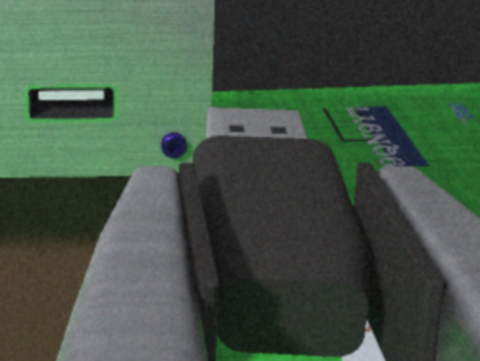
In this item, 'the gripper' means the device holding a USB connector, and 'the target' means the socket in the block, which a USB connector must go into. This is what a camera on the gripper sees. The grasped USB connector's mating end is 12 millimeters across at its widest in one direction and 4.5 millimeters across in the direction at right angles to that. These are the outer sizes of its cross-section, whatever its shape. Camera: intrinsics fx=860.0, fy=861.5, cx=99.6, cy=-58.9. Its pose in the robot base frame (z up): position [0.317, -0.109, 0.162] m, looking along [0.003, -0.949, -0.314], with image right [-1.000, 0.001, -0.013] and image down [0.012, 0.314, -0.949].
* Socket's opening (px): (71, 103)
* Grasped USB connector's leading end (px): (252, 123)
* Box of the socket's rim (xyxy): [28, 87, 114, 119]
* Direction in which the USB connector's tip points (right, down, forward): [0.07, -0.29, 0.95]
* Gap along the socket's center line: 1.24 cm
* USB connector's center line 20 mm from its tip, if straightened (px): (282, 215)
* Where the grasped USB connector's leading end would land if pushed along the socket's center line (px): (238, 79)
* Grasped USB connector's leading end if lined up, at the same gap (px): (68, 148)
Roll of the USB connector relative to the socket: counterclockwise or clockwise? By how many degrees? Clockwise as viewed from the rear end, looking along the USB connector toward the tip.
Clockwise, 1°
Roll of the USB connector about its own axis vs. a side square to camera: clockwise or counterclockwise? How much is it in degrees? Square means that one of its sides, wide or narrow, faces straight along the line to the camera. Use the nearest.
Clockwise, 13°
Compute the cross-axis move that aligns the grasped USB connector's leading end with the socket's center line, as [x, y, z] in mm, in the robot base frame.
[24.6, 0.0, -3.5]
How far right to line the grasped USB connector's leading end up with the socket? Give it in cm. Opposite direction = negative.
-2.49
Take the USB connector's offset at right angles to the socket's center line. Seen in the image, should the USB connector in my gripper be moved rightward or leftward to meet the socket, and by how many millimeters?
Leftward, 24.9 mm
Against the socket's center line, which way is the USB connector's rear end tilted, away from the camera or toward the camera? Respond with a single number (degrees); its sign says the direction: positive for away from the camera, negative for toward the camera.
-2
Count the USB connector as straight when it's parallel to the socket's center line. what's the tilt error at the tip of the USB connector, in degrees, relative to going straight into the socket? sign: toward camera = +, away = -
-2°
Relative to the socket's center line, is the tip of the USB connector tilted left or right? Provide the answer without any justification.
Right
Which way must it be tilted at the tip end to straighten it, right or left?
left
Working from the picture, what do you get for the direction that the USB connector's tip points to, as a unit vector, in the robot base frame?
[-0.07, -1.00, -0.02]
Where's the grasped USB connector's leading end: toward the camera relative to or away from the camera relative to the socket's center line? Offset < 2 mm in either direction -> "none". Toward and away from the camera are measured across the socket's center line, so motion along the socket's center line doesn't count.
none
